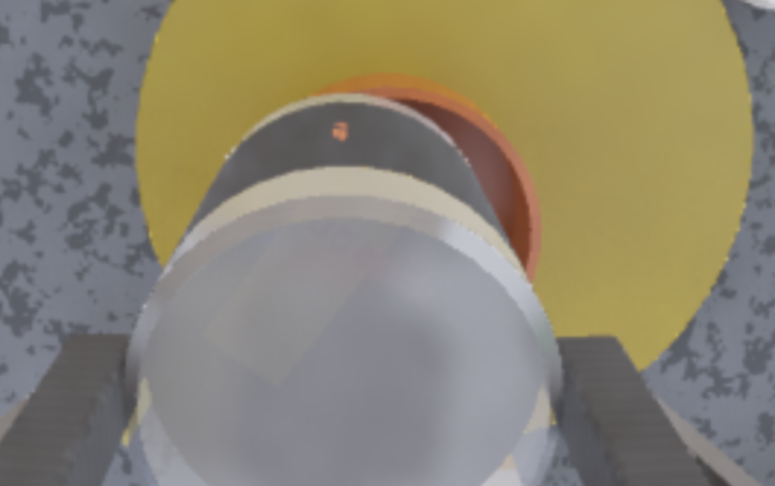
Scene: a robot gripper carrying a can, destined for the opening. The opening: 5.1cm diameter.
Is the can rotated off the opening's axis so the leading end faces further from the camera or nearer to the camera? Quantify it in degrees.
nearer, 0.5°

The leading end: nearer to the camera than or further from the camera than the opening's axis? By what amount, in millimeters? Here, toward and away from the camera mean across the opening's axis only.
nearer, 3 mm

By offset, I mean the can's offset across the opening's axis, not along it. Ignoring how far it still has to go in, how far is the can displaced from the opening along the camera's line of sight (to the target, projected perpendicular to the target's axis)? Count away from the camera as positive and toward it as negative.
-3 mm
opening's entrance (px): (390, 239)
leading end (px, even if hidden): (346, 230)
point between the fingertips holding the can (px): (343, 370)
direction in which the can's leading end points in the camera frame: [-0.02, -0.26, 0.97]
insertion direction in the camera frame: [-0.02, -0.25, 0.97]
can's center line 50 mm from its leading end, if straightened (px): (347, 332)
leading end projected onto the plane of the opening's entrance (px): (346, 229)
